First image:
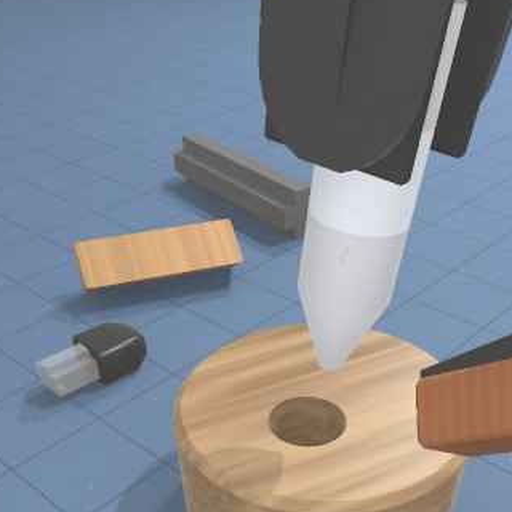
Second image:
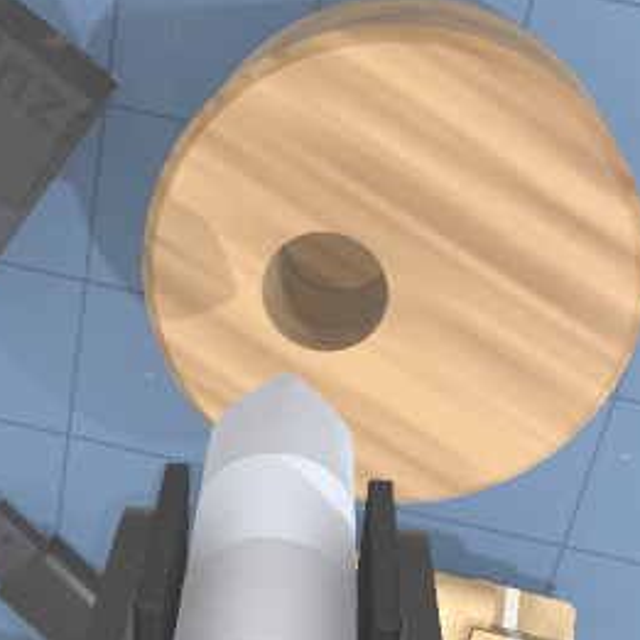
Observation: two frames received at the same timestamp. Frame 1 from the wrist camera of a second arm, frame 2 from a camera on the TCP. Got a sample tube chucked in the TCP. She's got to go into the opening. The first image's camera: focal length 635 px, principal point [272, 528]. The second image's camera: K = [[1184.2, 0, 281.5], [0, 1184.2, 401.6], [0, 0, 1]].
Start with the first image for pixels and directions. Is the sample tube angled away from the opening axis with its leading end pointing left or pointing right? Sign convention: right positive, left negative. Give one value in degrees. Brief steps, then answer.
Leading end at [329, 364]
30 mm back along its center line: [361, 204]
If it were straight, that would be at [340, 205]
The difference has a component of 20.7 px right
At about 6.2 px/mm, that's 20.7 / 6.2 = 3.3 mm
Its tail end leans asin(3.3 / 30) = 6° that way, so its leading end points left
Answer: -6
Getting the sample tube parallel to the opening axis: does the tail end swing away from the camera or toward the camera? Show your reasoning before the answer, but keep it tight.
Leading end at [329, 364]
30 mm back along its center line: [361, 204]
If it were straight, that would be at [340, 205]
The difference has a component of 2.7 px away from the camera
At about 2.52 px/mm, that's 2.7 / 2.52 = 1.1 mm
Its tail end leans asin(1.1 / 30) = 2° that way, so its leading end points toward the camera
Answer: Toward
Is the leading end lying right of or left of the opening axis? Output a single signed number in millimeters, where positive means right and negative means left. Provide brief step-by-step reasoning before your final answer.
Leading end at [329, 364], opening at [307, 420]
Gap along the axis ≈ 18.5 mm
Pushed straight in, it lands at [324, 437]
Its miss has a component of 17.9 px right
Scale that way ≈ 4.53 px/mm
Offset = 17.9 / 4.53 = 4.0 mm
Answer: 4.0
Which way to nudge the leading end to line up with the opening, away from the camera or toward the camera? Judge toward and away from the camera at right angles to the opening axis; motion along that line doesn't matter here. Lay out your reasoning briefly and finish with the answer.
The first image: leading end at [329, 364], opening at [307, 420]
The second image: leading end at [286, 387], opening at [324, 293]
Let g be the gap along the axis, d the offset away from the first image's camera, and s the offset to the right in the first image
s ≈ 4.0 mm
In the first image it looks 11.0 mm out along the axis: 0.78 g + 0.63 d - 0.01 s = 11.0
In the second image it looks 12.7 mm out along the axis: 0.36 g - 0.6 d + 0.71 s = 12.7
Solving: g = 18.5 mm, d = -5.3 mm
Answer: Away
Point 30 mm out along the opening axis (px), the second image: [299, 383]
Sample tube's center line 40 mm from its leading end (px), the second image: [270, 589]
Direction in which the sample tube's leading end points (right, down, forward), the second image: [0.04, -0.51, 0.86]
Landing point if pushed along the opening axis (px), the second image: [302, 331]
